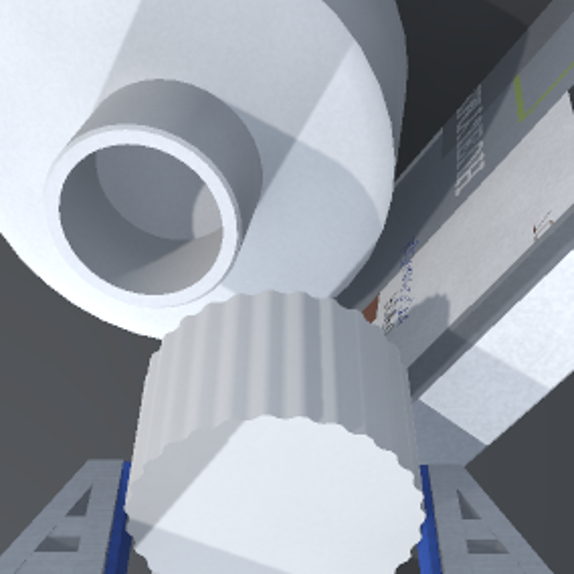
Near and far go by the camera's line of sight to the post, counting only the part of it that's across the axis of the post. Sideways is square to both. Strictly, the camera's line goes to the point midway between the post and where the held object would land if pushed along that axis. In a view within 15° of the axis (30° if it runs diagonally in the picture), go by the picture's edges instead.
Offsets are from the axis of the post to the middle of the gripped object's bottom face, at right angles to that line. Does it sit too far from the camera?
Yes.
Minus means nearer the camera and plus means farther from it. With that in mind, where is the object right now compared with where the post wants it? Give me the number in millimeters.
+5.4 mm
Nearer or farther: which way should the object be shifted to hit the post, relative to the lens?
Nearer
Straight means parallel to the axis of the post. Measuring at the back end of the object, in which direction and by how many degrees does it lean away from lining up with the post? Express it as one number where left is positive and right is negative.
-10°
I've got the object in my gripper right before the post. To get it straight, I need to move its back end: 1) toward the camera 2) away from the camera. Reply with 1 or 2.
1
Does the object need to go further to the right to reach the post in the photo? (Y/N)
N
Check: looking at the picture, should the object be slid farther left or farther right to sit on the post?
Farther left
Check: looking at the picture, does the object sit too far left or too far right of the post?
Too far right
